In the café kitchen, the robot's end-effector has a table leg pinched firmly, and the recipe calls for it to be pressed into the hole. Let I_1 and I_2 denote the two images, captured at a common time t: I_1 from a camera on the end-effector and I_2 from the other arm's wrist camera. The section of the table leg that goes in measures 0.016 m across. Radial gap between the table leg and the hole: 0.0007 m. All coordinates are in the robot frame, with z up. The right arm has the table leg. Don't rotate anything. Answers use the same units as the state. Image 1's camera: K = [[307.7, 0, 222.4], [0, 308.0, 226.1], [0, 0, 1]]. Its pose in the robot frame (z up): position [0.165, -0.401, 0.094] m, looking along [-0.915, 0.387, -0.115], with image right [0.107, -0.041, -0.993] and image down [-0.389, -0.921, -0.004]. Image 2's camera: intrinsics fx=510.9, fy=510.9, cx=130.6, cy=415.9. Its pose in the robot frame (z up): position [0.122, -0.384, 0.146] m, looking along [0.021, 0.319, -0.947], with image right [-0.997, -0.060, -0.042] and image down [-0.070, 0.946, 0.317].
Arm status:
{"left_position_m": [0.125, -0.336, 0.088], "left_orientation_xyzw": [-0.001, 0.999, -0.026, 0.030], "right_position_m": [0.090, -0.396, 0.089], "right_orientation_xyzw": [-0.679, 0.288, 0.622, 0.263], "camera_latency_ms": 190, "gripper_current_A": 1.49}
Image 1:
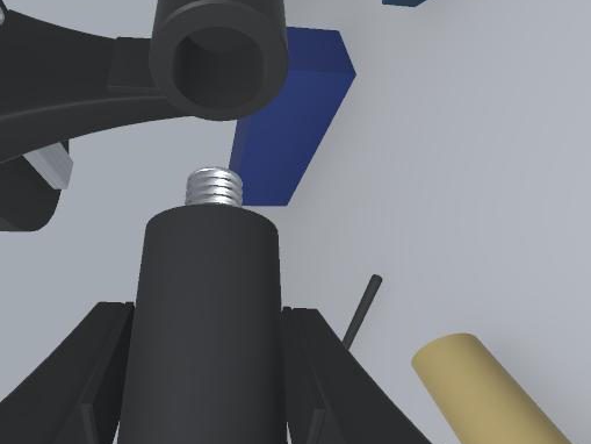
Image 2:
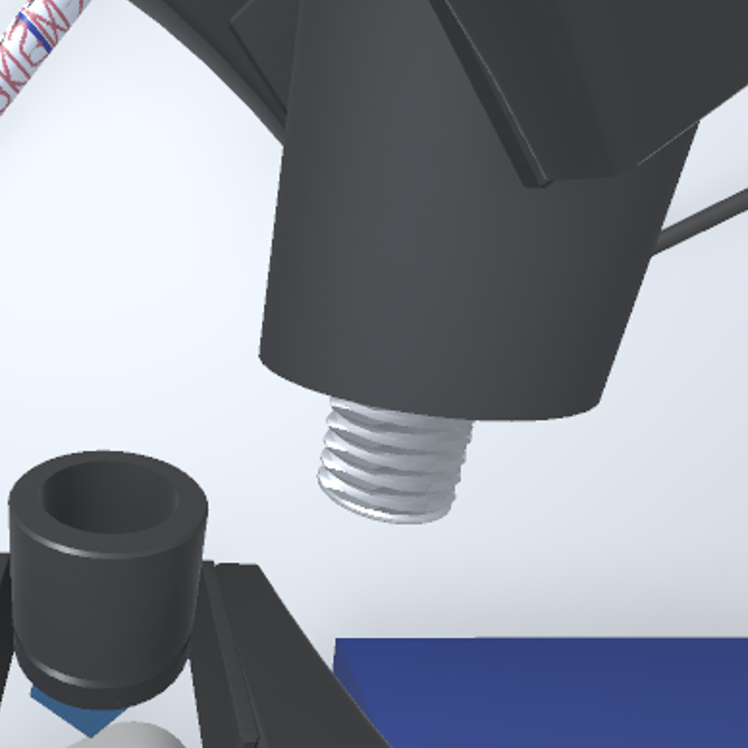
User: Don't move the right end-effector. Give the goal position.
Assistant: [0.090, -0.396, 0.089]
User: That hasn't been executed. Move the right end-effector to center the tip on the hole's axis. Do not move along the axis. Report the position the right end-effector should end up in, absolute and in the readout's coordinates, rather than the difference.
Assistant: [0.124, -0.396, 0.091]
